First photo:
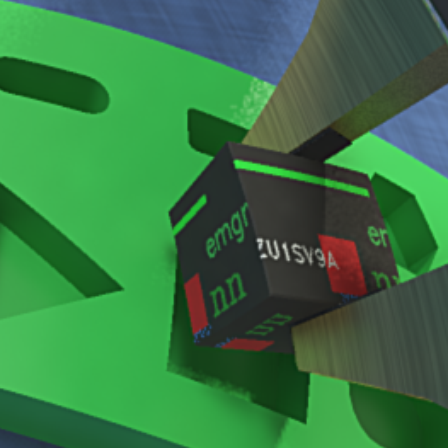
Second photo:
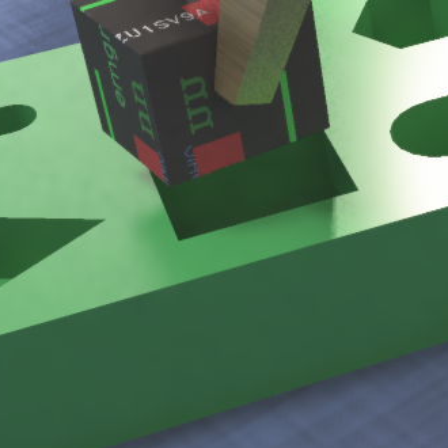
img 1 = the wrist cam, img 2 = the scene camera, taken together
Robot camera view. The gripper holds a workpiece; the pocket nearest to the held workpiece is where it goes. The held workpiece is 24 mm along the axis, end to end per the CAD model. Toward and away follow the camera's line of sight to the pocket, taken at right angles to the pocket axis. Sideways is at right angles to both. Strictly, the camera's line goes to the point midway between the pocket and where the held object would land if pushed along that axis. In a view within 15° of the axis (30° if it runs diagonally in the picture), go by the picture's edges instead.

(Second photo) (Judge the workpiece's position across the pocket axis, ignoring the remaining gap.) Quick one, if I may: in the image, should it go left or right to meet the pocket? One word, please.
right
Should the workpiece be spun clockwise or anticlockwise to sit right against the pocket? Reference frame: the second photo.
clockwise
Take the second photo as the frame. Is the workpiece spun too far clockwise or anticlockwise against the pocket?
anticlockwise
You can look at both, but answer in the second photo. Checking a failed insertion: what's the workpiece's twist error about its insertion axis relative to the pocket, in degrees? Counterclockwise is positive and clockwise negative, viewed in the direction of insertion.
17°
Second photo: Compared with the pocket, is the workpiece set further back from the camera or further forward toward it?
Further back
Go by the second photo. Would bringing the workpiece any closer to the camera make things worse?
No
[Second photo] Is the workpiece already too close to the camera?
No
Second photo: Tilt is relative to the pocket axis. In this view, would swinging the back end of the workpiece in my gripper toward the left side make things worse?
No
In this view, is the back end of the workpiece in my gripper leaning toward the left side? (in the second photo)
No
